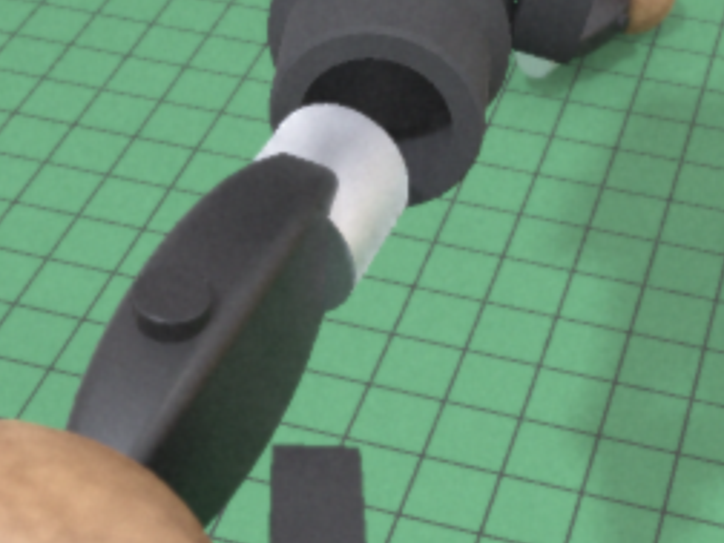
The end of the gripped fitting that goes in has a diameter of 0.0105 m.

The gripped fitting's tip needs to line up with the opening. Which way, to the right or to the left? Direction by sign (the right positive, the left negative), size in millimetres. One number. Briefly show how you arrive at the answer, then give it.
Tip at (343, 167), opening at (375, 126)
Gap along the axis ≈ 4.9 mm
Pushed straight in, it lands at (351, 123)
Its miss has a component of 24.5 px to the left
Scale that way ≈ 13.51 px/mm
Offset = 24.5 / 13.51 = 1.8 mm
Answer: 1.8
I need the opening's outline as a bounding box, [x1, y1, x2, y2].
[299, 58, 452, 189]
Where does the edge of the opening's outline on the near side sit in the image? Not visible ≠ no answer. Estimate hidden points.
(387, 59)
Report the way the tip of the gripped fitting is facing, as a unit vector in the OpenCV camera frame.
[0.38, -0.75, 0.54]
